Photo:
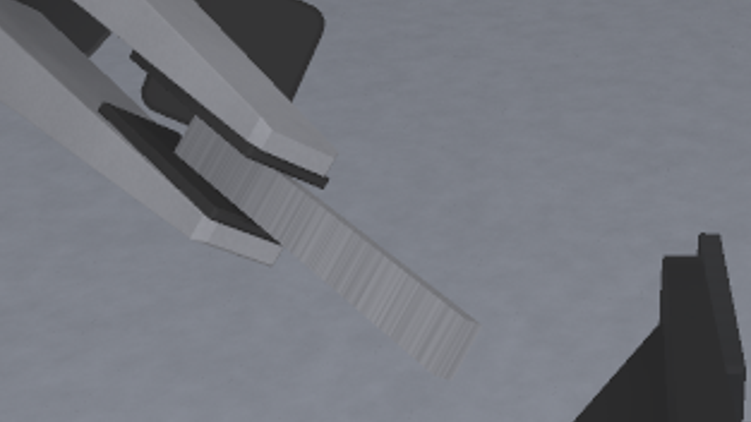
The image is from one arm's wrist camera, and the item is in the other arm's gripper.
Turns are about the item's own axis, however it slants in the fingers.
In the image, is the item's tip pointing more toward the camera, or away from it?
toward
